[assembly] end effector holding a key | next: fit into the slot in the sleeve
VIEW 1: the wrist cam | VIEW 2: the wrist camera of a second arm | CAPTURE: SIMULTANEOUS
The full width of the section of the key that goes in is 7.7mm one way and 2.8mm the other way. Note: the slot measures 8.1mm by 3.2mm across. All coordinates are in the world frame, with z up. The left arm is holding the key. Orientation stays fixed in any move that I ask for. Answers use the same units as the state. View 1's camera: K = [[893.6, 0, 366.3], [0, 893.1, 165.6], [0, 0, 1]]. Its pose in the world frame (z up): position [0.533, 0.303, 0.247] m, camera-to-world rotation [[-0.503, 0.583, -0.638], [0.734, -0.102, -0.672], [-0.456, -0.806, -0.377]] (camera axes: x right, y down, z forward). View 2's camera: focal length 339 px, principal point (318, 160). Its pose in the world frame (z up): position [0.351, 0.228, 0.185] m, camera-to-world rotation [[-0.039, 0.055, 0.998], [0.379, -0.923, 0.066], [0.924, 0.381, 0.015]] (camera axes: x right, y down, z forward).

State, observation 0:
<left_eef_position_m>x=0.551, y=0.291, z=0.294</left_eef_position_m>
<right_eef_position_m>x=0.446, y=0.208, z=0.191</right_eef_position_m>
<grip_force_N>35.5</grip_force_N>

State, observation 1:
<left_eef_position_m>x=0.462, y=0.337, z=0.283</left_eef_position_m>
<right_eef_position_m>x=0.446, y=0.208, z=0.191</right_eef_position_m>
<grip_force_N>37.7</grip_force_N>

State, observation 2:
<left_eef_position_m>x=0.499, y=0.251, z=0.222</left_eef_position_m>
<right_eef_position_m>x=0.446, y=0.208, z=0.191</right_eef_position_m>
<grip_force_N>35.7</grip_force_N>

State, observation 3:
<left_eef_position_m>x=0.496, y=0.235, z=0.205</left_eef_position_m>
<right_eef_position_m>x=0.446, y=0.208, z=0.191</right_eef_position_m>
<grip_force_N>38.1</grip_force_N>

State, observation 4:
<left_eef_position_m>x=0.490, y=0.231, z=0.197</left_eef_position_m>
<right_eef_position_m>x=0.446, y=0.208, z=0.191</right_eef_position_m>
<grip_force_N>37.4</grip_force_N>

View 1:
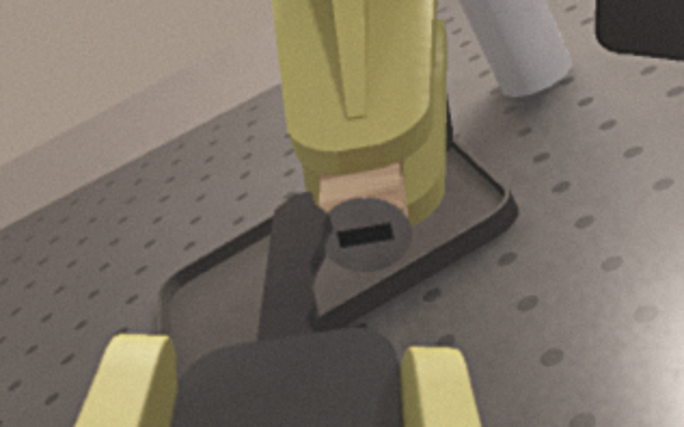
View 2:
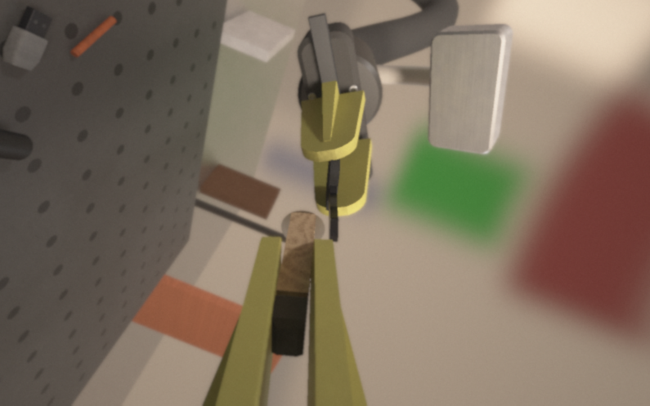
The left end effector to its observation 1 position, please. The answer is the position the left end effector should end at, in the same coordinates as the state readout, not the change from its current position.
x=0.462, y=0.337, z=0.283
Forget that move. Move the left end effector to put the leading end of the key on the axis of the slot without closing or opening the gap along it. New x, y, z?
x=0.487, y=0.233, z=0.186
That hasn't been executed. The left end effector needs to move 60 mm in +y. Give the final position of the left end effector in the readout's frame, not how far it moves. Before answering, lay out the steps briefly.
Now at x=0.490, y=0.231, z=0.197
Move by x=0.000, y=0.060, z=0.000
x: 0.490 + 0.000 = 0.490
y: 0.231 + 0.060 = 0.291
z: 0.197 + 0.000 = 0.197
=> x=0.490, y=0.291, z=0.197
